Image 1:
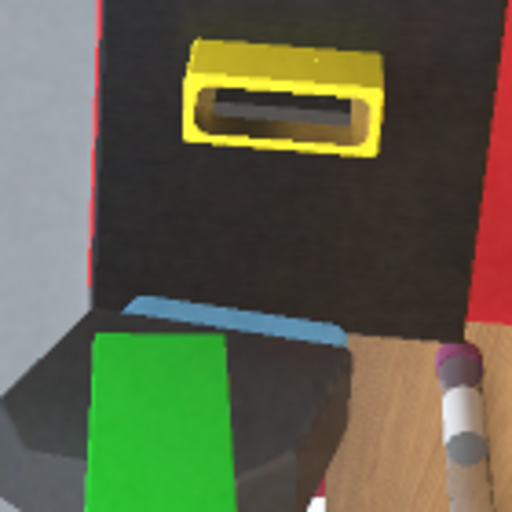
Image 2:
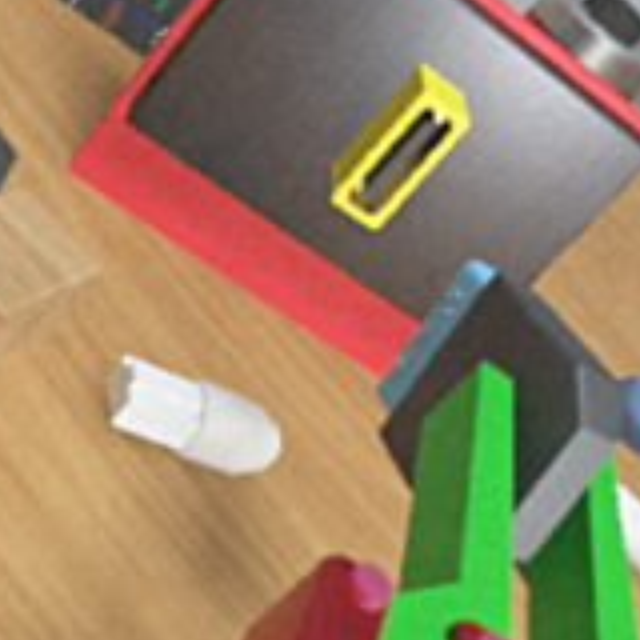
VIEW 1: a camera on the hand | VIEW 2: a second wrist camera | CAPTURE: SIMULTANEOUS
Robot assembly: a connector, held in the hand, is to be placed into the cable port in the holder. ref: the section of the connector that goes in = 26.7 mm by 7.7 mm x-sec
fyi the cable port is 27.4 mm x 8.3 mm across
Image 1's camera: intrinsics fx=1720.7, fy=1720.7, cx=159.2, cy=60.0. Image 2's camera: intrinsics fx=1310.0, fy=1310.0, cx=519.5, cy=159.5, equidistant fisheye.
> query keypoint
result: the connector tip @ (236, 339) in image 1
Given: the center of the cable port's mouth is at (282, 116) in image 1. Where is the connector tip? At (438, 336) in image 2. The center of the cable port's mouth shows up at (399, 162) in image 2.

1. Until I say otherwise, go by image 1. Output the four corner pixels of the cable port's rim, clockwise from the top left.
(195, 84), (372, 99), (367, 148), (192, 133)
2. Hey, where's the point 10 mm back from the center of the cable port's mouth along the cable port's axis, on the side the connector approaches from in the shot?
(279, 142)
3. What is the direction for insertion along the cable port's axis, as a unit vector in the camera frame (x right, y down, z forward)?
[0.10, -0.37, 0.93]
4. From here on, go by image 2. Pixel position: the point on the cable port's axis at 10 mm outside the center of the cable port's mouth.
(402, 184)
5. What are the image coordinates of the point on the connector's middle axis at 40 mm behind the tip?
(540, 478)
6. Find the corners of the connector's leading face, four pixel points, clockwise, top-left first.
(469, 256), (506, 277), (407, 411), (370, 393)
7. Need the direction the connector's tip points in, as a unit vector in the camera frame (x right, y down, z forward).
[-0.38, -0.35, 0.85]
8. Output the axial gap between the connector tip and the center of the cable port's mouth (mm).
68.1 mm
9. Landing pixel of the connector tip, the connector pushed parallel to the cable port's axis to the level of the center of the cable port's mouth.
(410, 151)
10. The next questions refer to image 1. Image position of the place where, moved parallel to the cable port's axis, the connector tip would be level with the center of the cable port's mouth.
(262, 113)
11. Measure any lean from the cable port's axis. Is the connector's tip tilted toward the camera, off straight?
No.
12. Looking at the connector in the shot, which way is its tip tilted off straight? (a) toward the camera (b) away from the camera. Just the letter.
b
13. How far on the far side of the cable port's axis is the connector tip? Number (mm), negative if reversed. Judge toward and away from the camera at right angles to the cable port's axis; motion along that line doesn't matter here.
-0.1
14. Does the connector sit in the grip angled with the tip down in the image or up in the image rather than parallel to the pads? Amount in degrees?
Hard to tell from this view: somewhere between 14° up and 20° down. A closer look or another angle would help.
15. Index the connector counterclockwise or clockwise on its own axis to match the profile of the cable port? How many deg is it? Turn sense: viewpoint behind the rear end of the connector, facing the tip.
Clockwise, 2°
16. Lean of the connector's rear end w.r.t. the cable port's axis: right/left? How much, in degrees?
Left, 12°
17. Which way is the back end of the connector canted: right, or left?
It's canted left.
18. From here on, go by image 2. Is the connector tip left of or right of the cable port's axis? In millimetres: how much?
Right, 2.3 mm
